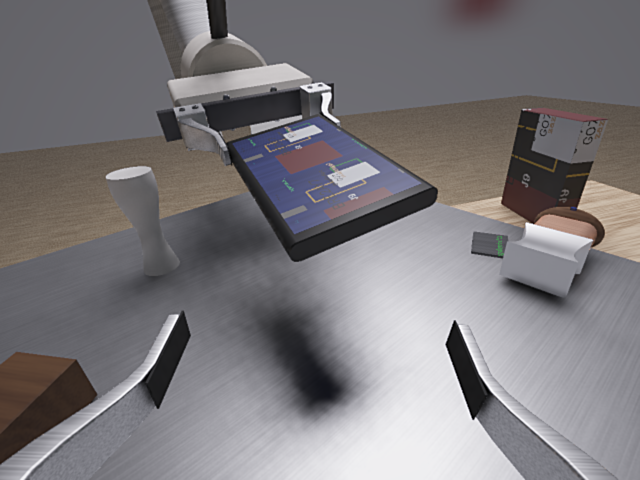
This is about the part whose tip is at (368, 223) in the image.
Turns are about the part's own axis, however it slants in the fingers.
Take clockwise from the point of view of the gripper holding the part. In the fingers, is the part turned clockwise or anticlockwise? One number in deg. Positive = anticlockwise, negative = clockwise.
-5

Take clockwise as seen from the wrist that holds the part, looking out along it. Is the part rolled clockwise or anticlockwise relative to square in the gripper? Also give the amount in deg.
Clockwise, 5°

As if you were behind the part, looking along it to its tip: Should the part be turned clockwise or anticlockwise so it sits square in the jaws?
Anticlockwise

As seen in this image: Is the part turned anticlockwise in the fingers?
Yes
